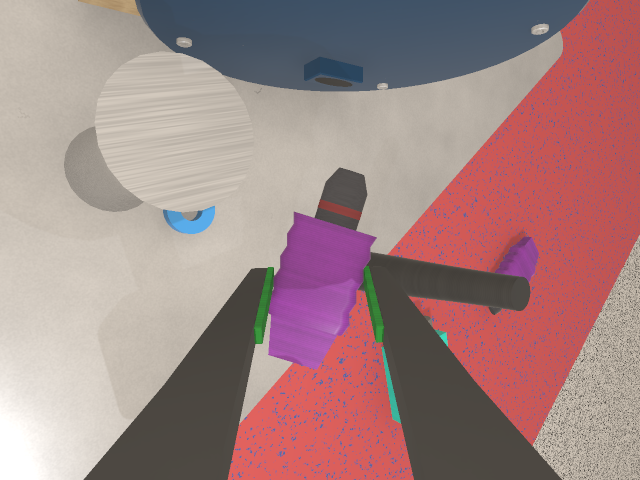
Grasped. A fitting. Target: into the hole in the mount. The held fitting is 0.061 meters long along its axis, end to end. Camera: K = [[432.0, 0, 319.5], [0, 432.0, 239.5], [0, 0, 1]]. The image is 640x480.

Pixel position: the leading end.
[351, 171]

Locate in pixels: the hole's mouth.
[333, 82]

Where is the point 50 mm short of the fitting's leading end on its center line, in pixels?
[303, 325]

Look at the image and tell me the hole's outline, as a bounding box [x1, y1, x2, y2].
[314, 77, 352, 86]

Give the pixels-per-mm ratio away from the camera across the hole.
0.9

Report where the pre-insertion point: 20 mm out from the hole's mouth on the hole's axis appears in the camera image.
[334, 144]

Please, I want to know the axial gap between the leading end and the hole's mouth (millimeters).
29.8 mm

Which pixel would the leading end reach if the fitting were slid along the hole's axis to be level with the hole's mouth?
[351, 72]

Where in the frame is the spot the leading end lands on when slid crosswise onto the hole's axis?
[334, 174]

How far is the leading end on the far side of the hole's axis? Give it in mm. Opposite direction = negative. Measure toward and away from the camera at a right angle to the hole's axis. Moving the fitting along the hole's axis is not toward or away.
-9.6

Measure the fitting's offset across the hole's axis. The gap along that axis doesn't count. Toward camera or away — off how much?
9.6 mm toward the camera.

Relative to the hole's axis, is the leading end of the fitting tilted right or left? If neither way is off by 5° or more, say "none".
Right

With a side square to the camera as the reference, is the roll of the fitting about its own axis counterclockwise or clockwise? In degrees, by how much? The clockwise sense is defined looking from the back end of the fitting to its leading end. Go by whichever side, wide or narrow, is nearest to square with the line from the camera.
Clockwise, 2.5°

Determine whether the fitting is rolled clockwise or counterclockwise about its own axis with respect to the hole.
Counterclockwise

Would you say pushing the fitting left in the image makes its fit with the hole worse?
No
